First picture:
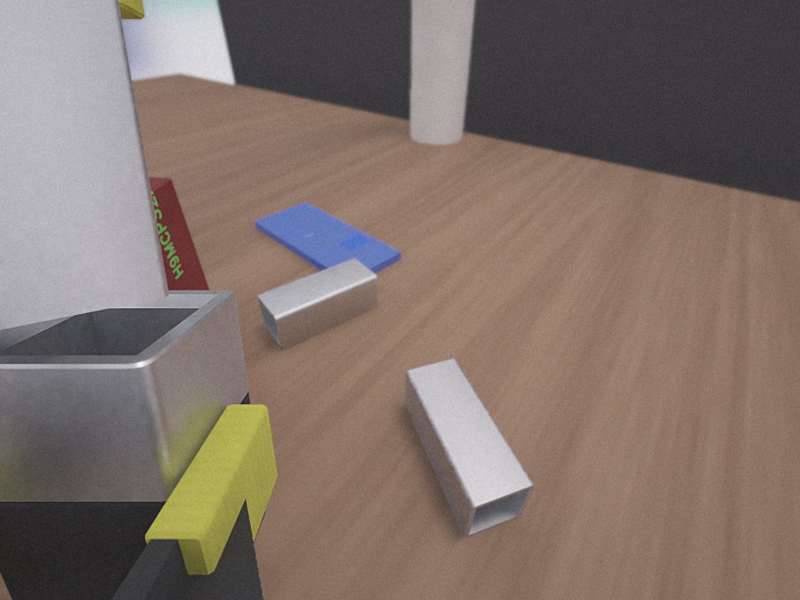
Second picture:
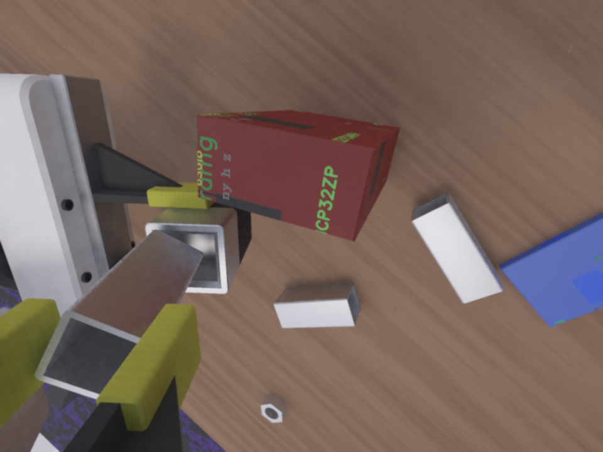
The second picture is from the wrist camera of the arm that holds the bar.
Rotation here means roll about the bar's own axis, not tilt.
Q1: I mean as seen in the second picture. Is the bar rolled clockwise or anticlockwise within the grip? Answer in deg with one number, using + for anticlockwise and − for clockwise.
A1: -30
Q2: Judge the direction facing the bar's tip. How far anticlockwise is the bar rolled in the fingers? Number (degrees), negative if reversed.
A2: 30
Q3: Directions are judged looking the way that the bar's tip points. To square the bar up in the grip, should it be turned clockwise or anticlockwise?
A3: anticlockwise
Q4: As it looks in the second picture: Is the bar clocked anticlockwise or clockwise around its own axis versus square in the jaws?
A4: clockwise
